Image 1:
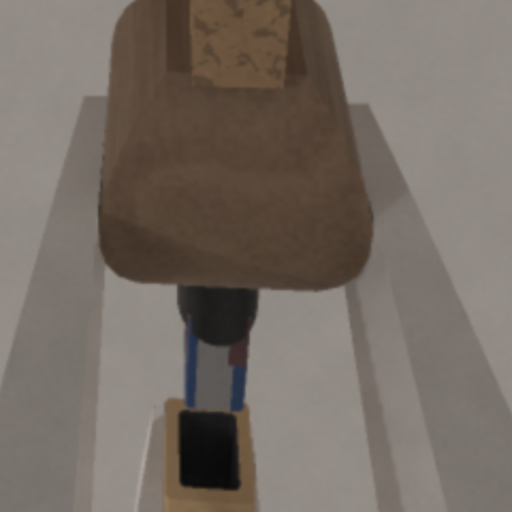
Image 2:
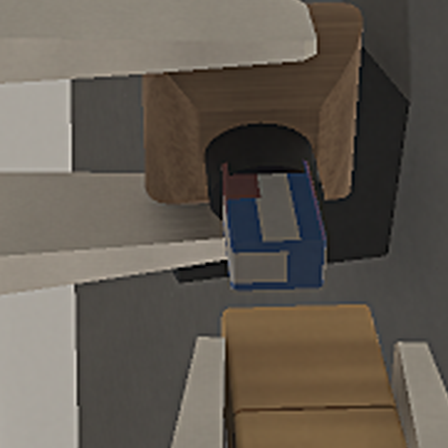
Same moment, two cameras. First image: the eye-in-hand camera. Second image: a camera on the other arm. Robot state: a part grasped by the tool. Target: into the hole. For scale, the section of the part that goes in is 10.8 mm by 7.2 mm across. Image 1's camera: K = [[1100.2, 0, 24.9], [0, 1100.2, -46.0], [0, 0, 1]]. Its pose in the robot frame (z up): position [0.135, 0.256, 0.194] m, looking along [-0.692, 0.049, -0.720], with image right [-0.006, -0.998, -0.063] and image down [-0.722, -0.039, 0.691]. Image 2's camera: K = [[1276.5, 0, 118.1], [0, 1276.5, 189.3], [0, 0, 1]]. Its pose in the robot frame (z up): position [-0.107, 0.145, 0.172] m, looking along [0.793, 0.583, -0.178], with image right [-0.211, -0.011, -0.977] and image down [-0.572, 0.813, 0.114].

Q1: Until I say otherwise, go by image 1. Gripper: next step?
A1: It's lined up and straight, so slide it straight in.
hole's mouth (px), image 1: [208, 448]
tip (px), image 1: [212, 374]
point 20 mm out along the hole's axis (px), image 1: [214, 349]
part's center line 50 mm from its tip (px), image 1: [230, 57]
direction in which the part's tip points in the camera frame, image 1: [0.05, 0.85, 0.52]
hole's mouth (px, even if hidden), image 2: [294, 350]
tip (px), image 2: [278, 265]
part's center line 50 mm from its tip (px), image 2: [242, 67]
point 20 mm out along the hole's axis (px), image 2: [274, 241]
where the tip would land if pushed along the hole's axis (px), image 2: [294, 350]
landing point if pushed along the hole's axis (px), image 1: [208, 448]
